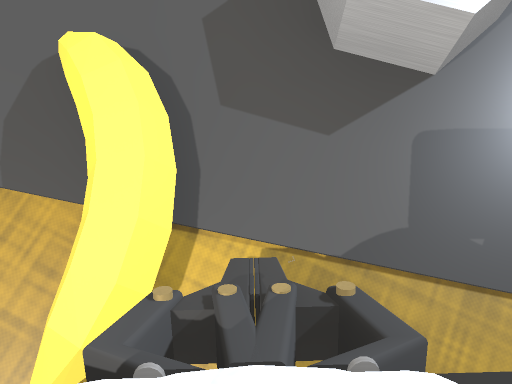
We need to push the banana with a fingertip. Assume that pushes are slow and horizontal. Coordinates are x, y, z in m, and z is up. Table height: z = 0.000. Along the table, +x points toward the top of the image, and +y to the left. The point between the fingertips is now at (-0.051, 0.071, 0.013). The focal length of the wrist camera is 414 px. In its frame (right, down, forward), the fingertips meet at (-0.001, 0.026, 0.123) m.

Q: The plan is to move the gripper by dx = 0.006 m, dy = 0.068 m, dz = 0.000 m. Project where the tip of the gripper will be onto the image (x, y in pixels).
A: (30, 260)

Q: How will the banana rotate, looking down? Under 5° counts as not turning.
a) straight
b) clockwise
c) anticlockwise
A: b
